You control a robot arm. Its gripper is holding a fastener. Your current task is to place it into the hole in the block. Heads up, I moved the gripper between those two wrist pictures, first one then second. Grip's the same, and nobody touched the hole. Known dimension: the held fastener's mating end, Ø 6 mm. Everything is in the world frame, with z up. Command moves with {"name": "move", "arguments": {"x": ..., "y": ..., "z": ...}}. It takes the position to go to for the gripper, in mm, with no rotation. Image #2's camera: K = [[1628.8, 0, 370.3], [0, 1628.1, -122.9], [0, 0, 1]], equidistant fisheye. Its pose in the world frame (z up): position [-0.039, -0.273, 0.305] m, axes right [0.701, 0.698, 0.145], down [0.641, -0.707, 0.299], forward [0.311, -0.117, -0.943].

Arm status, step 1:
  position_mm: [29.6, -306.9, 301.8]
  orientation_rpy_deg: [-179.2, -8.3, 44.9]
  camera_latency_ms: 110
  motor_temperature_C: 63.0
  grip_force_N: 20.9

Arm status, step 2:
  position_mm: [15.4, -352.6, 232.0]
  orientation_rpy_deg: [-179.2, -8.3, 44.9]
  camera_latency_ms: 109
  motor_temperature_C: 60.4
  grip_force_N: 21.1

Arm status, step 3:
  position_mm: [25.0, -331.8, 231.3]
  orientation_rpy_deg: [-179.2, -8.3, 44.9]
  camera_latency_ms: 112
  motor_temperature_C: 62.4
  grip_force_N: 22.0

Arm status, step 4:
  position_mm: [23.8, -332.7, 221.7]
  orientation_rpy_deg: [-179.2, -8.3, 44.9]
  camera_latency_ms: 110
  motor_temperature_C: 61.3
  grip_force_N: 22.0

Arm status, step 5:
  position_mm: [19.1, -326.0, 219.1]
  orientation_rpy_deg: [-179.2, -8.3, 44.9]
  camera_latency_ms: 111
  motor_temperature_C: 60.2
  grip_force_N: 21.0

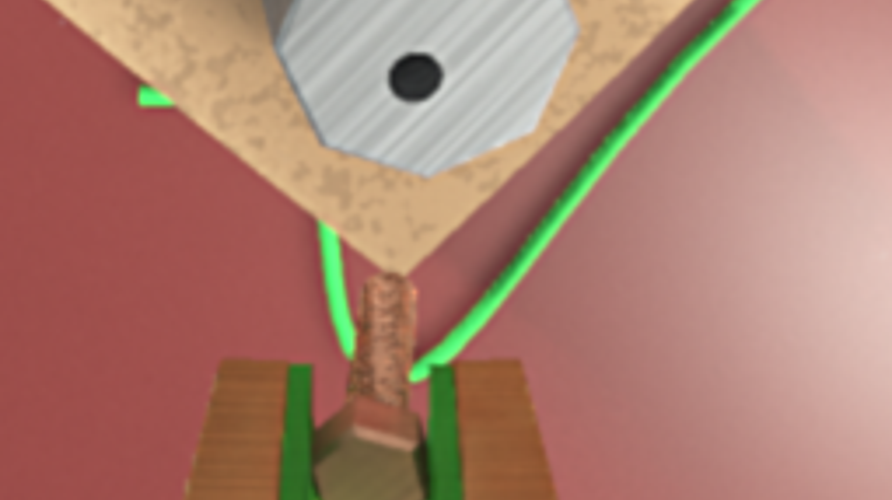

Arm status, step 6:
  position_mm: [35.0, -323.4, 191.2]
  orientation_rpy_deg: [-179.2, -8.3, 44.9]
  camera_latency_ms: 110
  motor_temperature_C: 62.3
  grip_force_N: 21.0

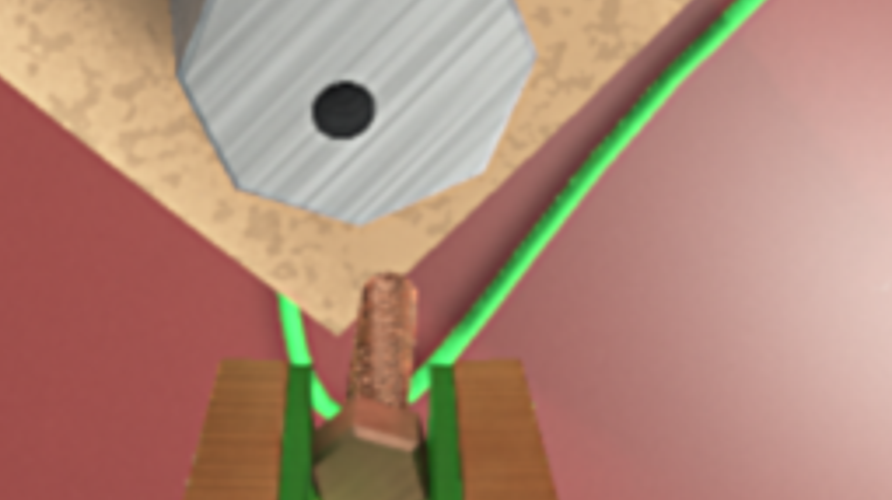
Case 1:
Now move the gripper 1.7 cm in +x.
{"name": "move", "arguments": {"x": 52.0, "y": -323.4, "z": 191.2}}
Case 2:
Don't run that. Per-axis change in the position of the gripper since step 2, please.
[19.6, 29.2, -40.8]
